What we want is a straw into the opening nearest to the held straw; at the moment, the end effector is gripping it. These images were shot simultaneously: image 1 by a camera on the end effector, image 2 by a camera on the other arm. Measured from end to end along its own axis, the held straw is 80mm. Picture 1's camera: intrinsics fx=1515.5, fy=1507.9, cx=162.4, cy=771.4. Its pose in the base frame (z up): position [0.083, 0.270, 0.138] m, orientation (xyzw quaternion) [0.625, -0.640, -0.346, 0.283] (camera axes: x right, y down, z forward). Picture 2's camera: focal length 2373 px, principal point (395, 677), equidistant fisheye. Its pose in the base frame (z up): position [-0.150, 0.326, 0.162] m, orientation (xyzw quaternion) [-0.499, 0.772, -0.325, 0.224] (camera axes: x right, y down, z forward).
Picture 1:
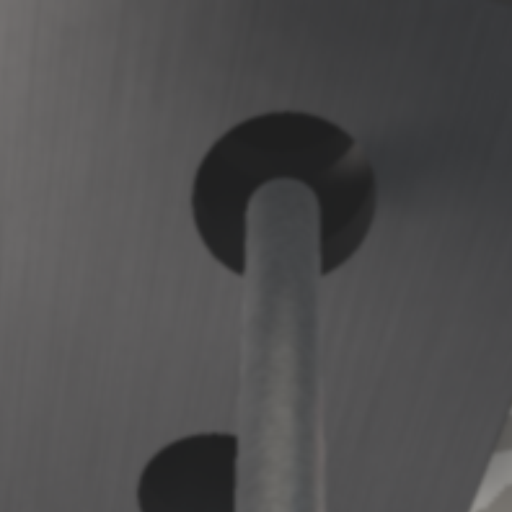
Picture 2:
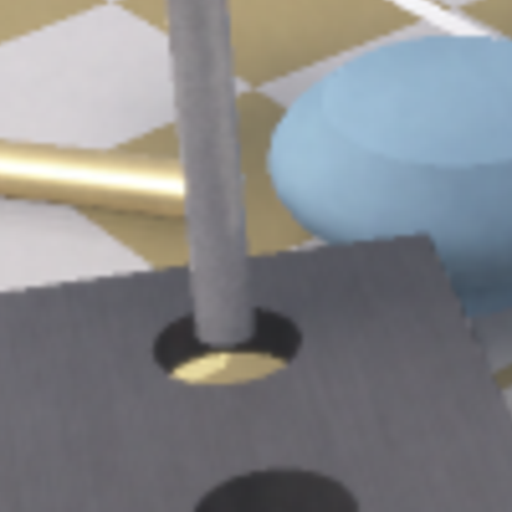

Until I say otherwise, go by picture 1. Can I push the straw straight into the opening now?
Yes. It's lined up and straight, so guide it straight in.
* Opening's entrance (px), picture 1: (283, 202)
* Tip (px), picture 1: (283, 212)
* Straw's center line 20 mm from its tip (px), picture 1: (281, 366)
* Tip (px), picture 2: (225, 331)
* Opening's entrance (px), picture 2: (226, 343)
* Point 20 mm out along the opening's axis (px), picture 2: (209, 147)
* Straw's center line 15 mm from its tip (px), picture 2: (212, 184)
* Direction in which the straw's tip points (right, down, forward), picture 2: [0.04, 0.77, 0.63]
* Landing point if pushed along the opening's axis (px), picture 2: (226, 344)
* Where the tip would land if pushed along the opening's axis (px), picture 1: (283, 202)
